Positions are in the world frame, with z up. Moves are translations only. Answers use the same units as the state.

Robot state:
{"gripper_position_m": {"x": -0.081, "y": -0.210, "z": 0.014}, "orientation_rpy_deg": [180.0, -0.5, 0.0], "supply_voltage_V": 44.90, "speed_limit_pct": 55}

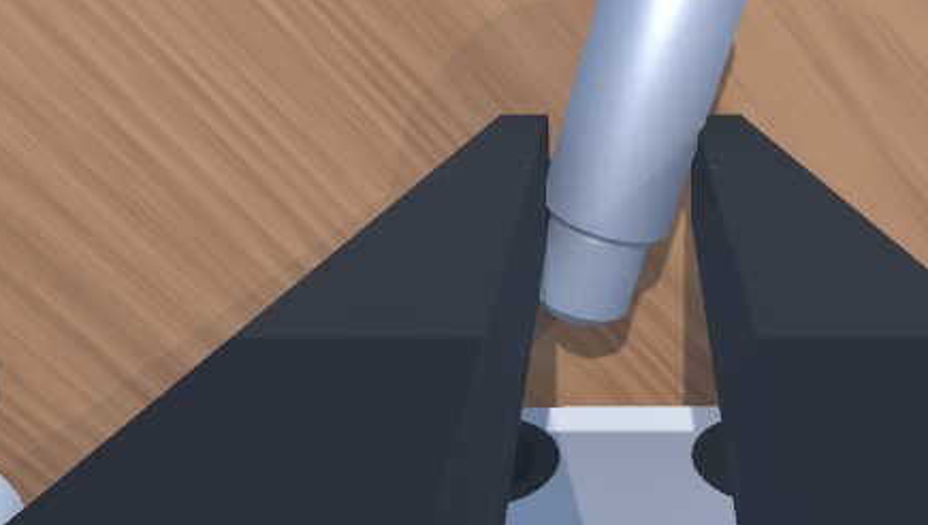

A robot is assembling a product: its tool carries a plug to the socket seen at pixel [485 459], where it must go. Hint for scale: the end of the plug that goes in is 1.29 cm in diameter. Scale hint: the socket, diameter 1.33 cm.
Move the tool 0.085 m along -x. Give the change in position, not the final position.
{"x": -0.085, "y": 0.000, "z": 0.000}
